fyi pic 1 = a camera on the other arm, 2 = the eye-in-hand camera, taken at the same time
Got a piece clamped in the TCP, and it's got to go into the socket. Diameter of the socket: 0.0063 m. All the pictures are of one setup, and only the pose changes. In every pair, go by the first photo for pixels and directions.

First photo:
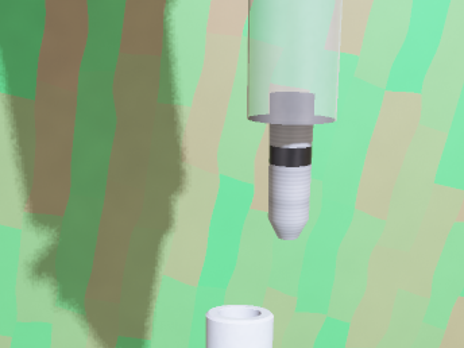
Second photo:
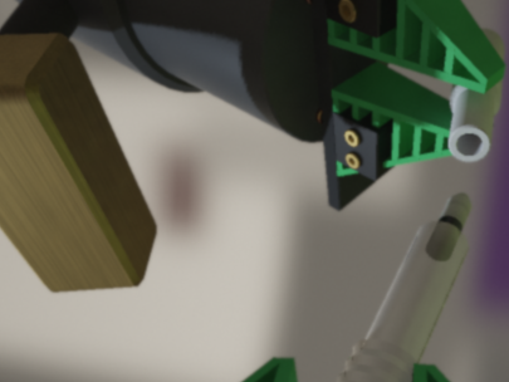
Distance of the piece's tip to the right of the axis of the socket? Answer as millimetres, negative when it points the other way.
+6.6
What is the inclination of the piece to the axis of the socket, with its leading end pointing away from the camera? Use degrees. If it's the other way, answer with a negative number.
+11

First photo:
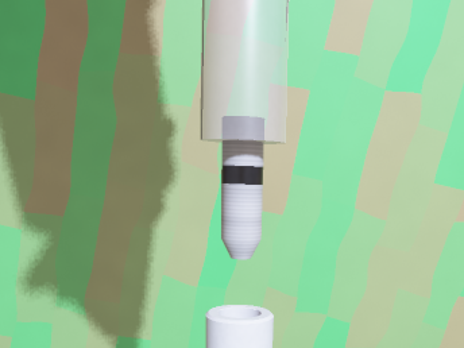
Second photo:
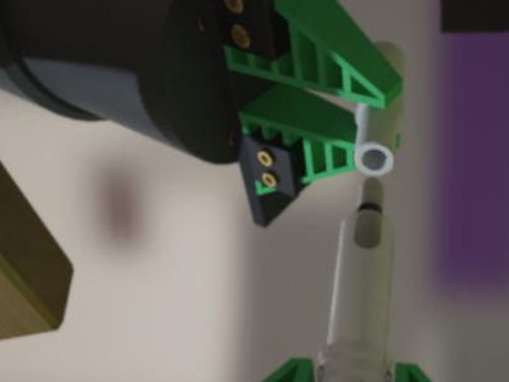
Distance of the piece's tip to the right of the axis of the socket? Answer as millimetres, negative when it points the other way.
0.0
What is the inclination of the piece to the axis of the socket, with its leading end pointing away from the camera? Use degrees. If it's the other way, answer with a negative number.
0
